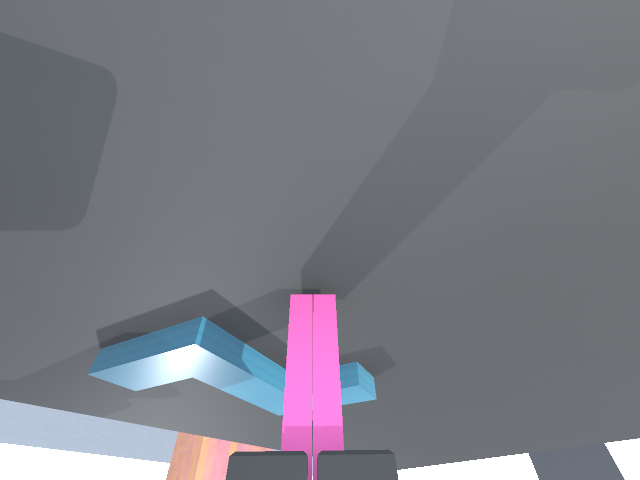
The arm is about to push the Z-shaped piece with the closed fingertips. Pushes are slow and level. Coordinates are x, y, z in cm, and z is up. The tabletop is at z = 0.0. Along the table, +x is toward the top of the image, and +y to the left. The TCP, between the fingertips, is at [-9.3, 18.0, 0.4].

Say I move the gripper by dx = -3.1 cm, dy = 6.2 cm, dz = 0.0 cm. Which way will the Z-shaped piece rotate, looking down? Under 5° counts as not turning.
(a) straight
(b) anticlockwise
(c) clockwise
b

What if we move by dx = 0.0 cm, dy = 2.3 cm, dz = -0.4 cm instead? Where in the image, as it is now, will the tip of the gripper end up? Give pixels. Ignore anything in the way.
[251, 298]
